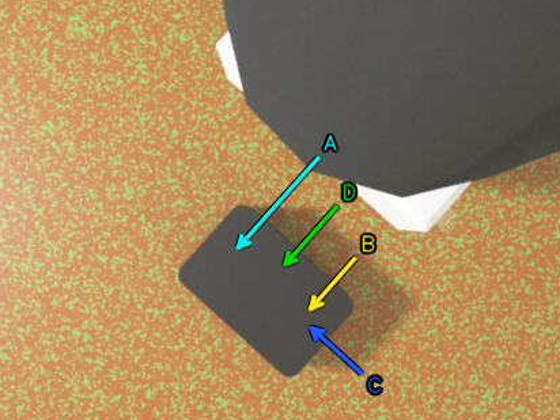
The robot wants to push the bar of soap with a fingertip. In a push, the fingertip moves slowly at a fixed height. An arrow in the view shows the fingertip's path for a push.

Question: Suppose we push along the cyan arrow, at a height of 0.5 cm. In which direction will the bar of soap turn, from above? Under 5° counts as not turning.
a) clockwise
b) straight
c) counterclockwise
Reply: c
